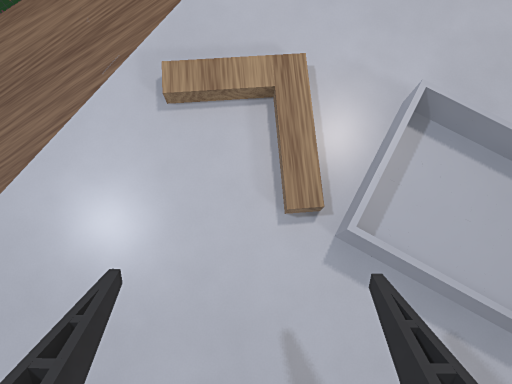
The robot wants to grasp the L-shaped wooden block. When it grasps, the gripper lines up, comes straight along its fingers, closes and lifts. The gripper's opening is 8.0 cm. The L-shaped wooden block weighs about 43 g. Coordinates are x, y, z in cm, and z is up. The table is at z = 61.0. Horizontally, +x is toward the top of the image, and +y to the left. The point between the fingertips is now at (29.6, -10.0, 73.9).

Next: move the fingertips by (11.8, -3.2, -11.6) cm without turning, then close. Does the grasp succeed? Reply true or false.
true

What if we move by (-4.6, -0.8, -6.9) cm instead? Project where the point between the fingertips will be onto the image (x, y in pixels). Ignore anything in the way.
(263, 381)

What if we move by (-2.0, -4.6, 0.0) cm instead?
(393, 342)

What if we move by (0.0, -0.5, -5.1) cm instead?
(258, 280)

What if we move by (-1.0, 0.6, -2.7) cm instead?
(229, 305)
